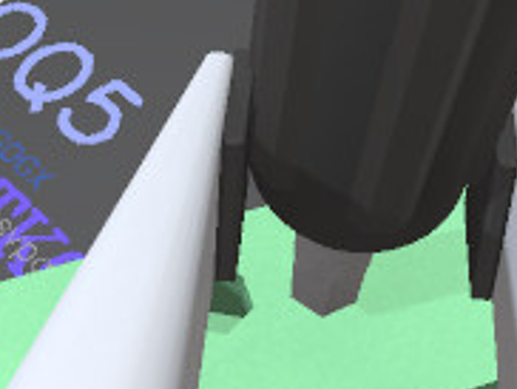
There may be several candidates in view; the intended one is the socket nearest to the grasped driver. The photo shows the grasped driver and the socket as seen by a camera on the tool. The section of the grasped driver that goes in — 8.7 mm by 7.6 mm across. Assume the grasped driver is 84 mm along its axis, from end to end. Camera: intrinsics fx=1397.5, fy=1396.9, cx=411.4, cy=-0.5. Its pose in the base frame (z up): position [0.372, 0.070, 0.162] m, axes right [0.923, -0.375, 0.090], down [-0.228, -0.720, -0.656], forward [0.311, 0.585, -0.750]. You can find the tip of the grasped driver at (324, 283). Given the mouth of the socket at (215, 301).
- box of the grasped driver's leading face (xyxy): [295, 254, 352, 312]
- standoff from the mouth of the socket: 0.0040 m
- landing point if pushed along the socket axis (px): (322, 300)
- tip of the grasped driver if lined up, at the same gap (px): (215, 283)

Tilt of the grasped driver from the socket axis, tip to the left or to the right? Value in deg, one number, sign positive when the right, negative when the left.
-3.5

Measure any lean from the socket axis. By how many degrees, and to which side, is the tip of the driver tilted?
3.5° to the left

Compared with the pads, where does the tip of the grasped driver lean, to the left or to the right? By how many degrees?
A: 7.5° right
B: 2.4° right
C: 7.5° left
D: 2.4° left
D

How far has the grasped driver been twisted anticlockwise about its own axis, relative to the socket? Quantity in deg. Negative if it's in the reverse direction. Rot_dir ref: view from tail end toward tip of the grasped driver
-23.1

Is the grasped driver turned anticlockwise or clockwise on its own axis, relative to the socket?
clockwise

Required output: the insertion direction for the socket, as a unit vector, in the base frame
[0.00, 0.00, -1.00]

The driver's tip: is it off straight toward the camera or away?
Away, by 7.2°.

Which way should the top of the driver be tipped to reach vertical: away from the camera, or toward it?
away

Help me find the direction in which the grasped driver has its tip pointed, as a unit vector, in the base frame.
[-0.01, 0.14, -0.99]

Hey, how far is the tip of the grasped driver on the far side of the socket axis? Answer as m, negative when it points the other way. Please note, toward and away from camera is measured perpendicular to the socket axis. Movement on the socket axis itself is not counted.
+0.0002

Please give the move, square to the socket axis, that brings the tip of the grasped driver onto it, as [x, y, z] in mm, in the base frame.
[-11.8, 4.1, 0.0]

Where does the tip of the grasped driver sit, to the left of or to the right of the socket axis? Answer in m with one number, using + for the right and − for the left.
+0.0125

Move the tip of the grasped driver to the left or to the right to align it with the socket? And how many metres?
left, 0.0125 m
